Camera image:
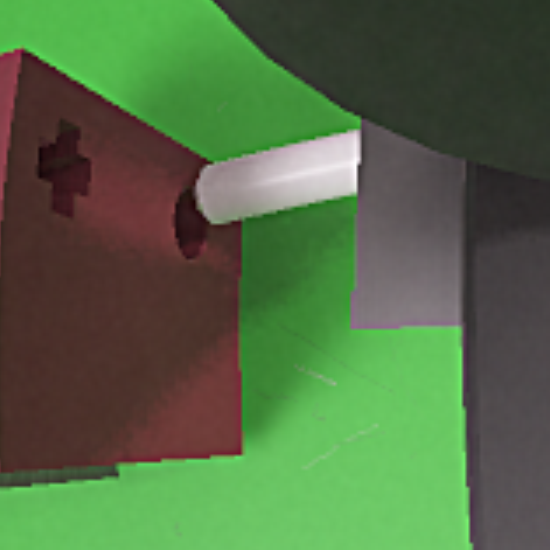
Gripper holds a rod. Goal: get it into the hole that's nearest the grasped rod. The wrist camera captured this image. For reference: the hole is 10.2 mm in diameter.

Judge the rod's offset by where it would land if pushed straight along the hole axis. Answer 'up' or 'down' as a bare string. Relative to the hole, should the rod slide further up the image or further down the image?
down

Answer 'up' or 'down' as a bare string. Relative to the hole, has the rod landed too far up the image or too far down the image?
up

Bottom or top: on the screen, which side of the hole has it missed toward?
top

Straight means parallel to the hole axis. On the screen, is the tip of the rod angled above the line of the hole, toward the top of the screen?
No

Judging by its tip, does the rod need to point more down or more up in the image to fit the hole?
up

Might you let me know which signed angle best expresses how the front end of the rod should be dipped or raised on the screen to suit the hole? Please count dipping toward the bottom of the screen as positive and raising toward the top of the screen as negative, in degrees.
-6°
